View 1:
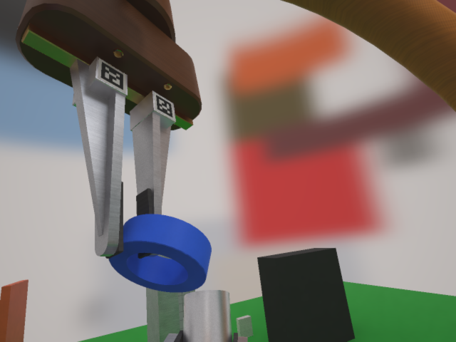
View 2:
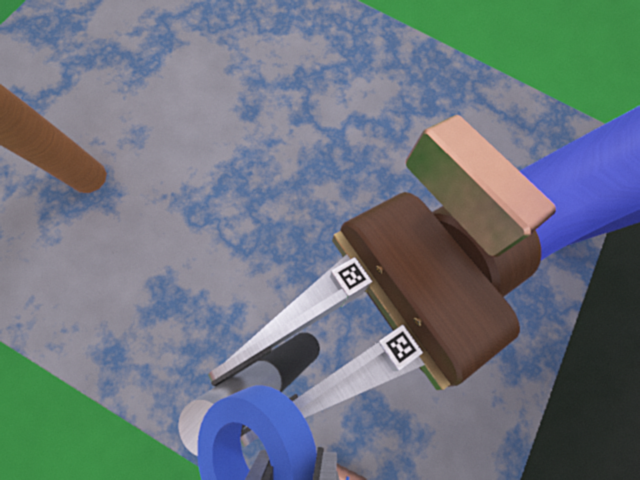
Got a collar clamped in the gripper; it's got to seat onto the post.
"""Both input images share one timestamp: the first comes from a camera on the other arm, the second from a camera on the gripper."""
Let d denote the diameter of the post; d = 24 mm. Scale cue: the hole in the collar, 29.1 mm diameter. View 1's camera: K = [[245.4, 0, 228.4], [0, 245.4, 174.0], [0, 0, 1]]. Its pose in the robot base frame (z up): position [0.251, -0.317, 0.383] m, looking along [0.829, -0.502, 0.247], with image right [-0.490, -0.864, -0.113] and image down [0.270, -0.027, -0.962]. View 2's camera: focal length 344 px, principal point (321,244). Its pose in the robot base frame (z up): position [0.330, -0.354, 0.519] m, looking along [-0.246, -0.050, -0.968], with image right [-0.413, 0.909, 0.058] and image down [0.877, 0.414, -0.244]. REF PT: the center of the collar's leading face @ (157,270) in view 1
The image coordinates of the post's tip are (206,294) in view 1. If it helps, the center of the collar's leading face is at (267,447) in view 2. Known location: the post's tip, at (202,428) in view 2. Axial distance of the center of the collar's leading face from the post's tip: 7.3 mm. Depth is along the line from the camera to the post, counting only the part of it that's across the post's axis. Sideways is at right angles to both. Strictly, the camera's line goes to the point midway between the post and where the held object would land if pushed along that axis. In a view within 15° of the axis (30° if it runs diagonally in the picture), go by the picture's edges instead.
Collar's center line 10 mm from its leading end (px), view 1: (164,251)
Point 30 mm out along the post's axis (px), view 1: (205,241)
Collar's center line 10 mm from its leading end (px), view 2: (249,460)
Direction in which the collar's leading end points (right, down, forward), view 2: [0.54, 0.05, 0.84]
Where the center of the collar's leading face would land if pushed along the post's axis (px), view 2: (275,438)
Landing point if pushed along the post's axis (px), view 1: (155,287)

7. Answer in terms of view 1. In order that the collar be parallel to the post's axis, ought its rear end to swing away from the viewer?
No

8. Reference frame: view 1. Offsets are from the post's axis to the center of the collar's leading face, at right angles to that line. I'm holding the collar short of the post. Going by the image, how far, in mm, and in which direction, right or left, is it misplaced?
24.8 mm, left

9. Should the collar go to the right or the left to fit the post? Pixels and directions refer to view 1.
It should go to the right.

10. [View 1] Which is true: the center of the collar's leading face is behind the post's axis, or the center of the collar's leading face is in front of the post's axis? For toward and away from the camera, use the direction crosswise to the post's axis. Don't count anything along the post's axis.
In front

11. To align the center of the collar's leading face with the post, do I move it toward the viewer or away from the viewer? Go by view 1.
Away

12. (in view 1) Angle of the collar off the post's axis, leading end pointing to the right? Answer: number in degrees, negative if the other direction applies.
-13
